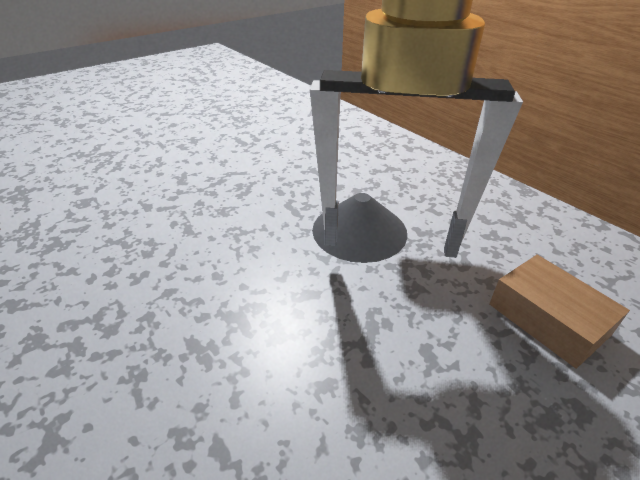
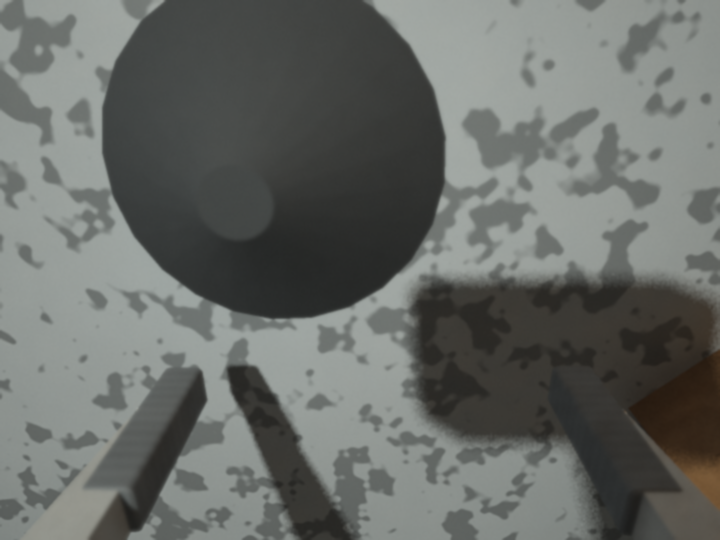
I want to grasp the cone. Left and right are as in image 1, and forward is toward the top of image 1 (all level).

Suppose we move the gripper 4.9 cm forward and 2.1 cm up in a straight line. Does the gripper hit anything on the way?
No
